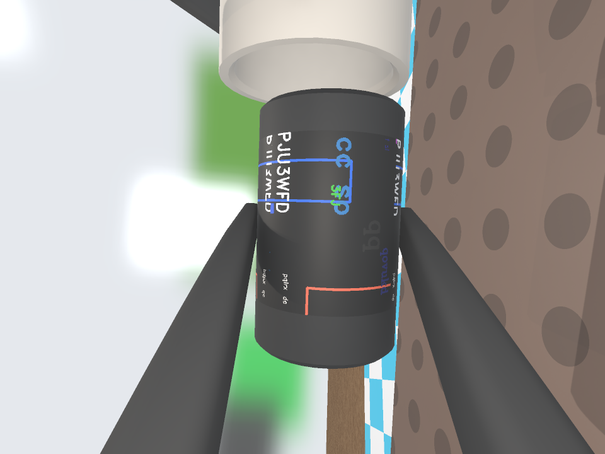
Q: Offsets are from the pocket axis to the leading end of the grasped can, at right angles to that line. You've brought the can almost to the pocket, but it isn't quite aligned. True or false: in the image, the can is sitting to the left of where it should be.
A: False

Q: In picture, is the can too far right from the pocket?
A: Yes
